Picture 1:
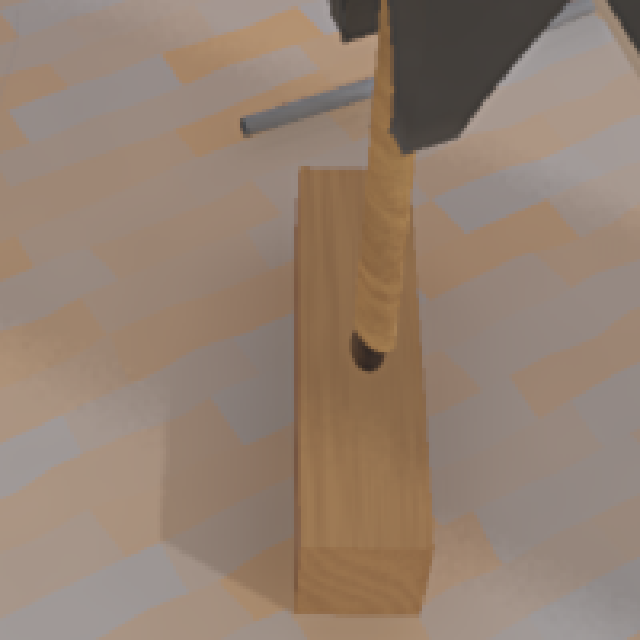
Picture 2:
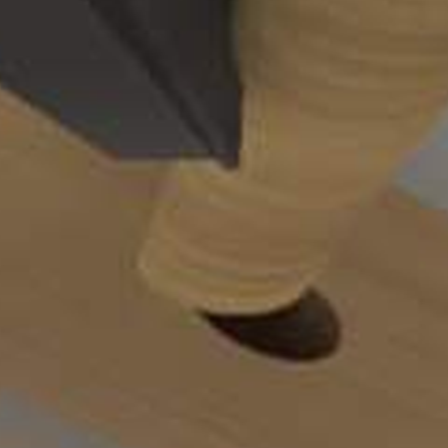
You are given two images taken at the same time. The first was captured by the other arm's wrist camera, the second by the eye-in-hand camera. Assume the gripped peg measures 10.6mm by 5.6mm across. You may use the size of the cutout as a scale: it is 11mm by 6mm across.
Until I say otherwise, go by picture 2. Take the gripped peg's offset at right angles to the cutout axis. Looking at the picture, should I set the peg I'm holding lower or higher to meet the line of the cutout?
lower
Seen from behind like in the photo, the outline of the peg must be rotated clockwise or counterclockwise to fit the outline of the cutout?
clockwise
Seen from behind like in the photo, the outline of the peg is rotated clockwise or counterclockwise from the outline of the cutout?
counterclockwise
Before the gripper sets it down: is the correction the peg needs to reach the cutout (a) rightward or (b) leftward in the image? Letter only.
a
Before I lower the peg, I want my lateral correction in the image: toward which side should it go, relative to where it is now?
The right.
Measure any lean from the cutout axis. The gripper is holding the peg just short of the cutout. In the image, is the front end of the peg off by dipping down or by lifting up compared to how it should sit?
up
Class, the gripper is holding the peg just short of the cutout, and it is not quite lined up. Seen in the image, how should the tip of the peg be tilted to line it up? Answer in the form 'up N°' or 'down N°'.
down 3°
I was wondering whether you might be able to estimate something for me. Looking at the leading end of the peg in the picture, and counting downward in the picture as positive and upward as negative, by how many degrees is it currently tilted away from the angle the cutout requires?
-3°
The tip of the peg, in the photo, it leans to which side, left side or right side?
left
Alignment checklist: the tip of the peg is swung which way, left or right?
left
